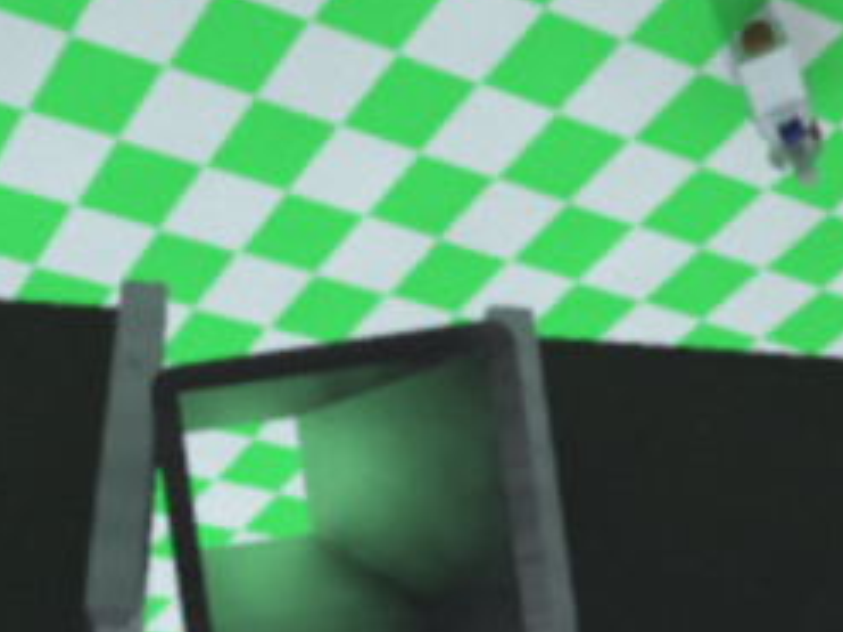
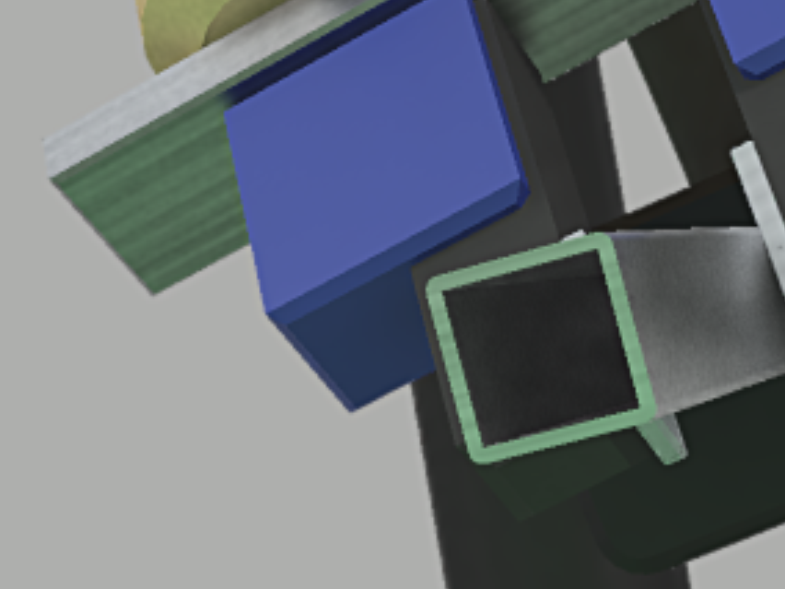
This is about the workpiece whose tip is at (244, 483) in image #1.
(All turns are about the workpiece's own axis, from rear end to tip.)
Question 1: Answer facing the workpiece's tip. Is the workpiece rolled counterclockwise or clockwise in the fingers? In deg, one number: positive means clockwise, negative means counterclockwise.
12
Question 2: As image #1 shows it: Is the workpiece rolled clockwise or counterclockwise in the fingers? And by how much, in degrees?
12 deg counterclockwise
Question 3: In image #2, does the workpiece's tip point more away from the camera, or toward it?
Toward
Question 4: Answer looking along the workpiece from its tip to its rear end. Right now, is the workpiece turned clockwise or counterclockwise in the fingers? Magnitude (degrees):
12 deg clockwise
